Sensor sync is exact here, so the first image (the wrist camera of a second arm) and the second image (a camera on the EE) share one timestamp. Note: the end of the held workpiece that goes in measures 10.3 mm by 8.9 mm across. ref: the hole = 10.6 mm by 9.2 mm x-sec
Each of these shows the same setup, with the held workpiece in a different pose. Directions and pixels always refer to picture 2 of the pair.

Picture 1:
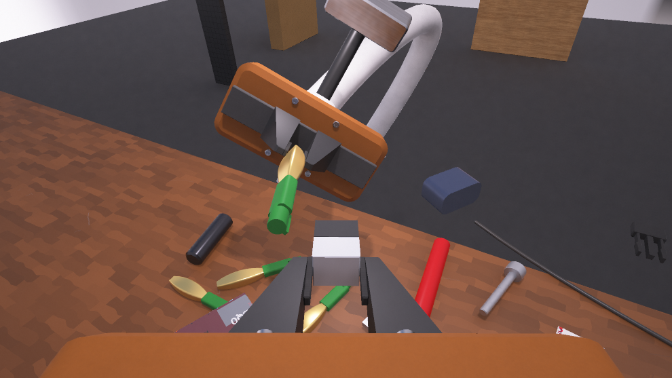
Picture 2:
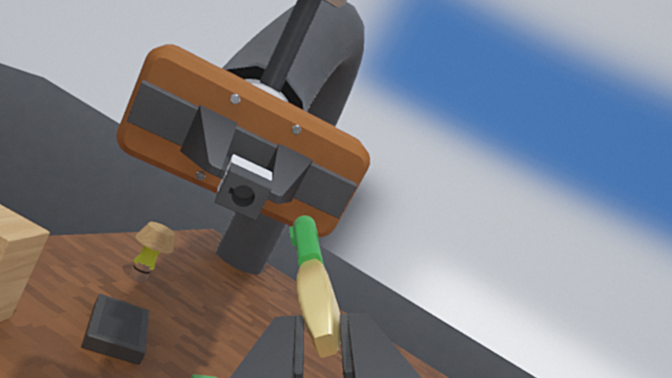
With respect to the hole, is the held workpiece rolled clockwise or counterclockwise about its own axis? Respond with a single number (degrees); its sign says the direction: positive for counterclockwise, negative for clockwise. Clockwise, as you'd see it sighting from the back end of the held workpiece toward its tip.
43

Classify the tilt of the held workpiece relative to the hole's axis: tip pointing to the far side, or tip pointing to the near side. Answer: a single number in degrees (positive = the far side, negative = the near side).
0
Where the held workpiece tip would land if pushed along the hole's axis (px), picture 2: (303, 221)

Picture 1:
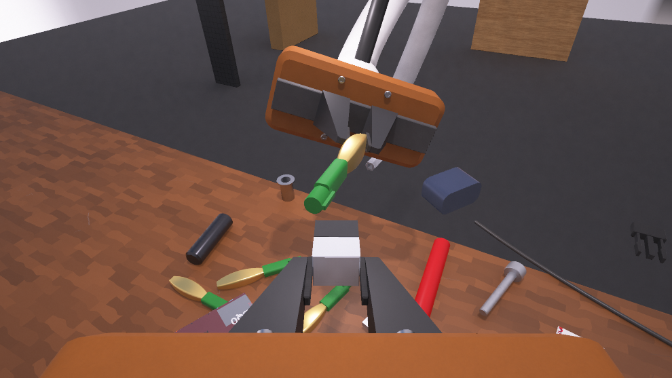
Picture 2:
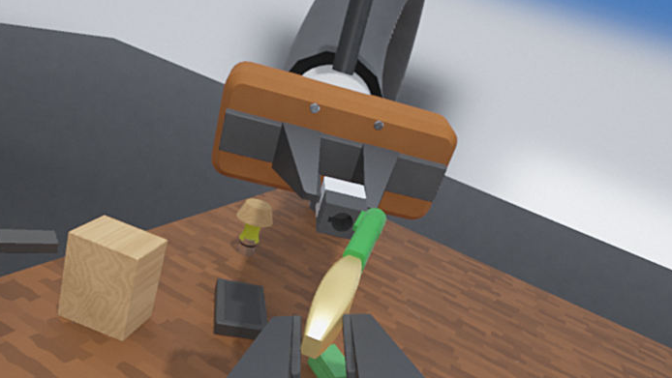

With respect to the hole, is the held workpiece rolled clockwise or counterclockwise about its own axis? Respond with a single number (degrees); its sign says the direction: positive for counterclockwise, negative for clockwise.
2

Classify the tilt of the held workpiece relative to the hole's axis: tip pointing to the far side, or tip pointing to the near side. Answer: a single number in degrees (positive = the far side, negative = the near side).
8
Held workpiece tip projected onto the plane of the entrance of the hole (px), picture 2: (373, 208)

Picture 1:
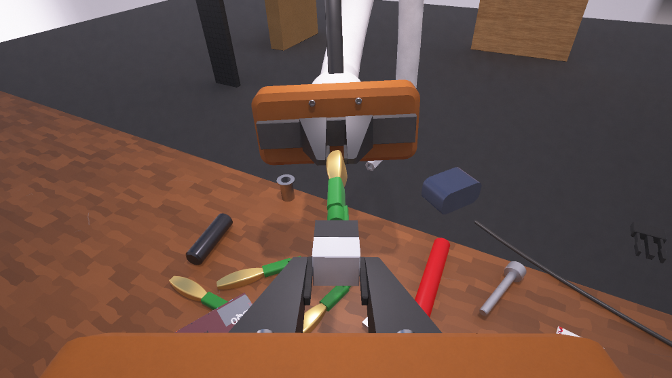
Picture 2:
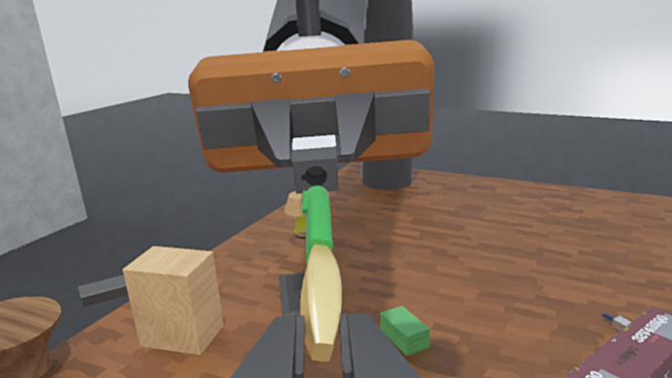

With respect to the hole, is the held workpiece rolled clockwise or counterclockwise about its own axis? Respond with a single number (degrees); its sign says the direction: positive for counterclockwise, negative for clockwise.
-16

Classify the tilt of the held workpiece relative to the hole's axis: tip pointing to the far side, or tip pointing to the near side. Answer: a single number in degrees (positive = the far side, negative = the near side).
-2
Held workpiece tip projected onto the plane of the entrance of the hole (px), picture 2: (316, 183)

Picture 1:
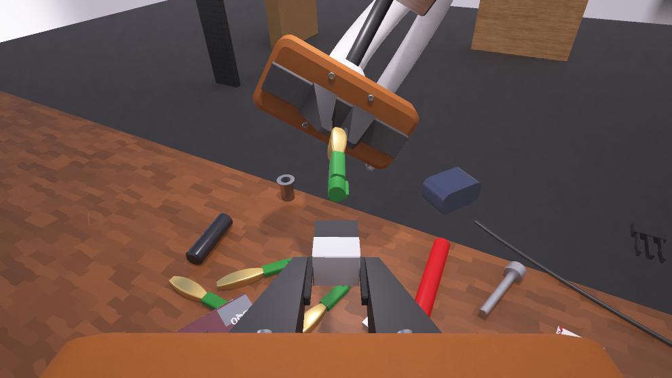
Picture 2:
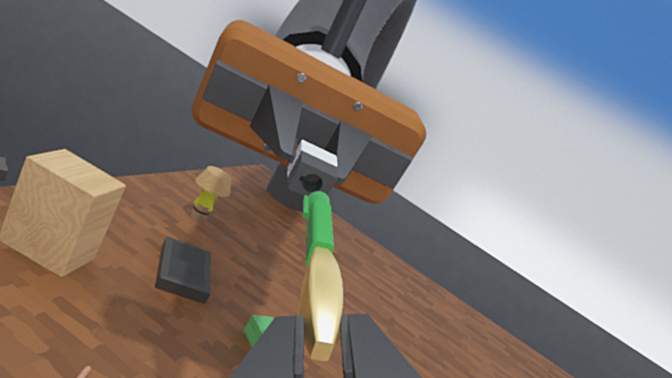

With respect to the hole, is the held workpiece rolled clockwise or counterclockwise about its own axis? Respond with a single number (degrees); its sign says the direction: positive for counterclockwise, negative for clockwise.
12

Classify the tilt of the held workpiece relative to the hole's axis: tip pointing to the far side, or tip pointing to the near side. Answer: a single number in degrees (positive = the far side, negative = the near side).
0
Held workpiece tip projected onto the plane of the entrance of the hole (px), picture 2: (317, 173)
